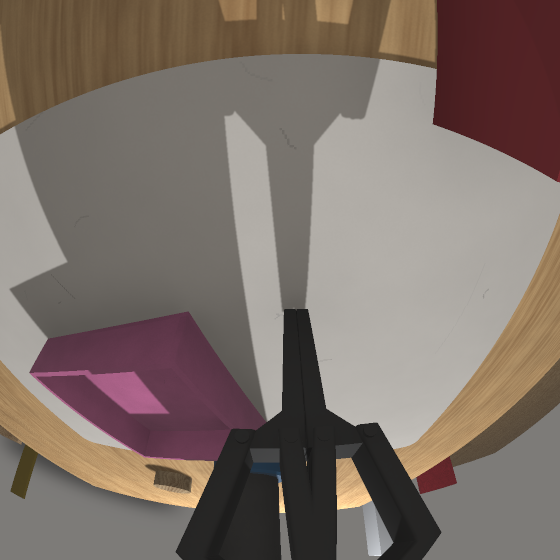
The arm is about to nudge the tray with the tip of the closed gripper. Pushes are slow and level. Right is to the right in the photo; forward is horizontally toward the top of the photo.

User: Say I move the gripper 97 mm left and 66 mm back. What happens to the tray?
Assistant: It slides, and turns counterclockwise by about 15° (seen from above).

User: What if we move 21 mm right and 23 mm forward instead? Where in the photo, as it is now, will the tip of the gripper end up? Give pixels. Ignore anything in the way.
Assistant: (347, 282)

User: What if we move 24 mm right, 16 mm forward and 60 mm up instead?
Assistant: (386, 423)

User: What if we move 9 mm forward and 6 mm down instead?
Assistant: (295, 299)
